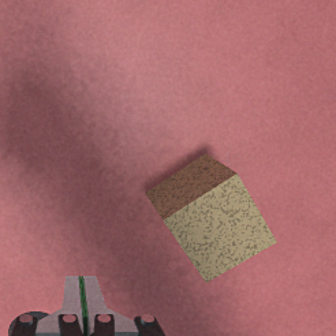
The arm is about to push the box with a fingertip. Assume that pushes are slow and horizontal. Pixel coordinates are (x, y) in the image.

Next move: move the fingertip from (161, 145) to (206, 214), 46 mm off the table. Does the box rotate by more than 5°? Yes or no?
No
